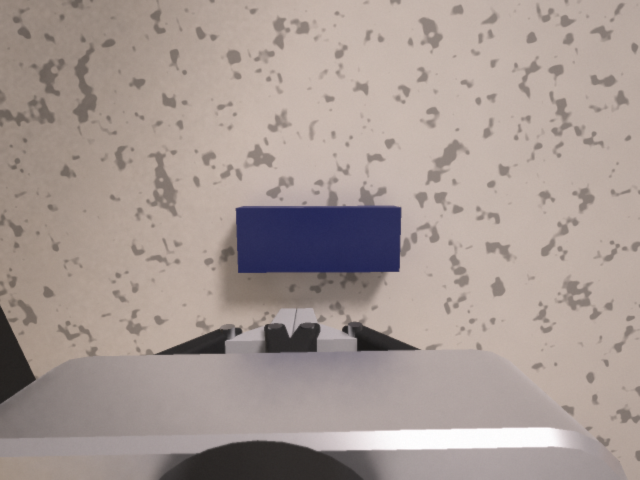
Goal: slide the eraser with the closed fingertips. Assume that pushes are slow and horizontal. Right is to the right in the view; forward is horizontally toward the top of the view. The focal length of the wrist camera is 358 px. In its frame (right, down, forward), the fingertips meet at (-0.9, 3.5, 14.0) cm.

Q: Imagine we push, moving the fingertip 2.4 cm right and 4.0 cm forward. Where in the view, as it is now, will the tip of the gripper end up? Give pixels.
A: (359, 227)

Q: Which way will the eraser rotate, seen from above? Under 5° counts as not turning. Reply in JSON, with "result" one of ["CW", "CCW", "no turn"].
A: {"result": "CCW"}

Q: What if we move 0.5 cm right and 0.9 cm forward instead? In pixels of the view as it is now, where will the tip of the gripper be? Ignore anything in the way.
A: (310, 307)

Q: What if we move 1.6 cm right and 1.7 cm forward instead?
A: (337, 286)
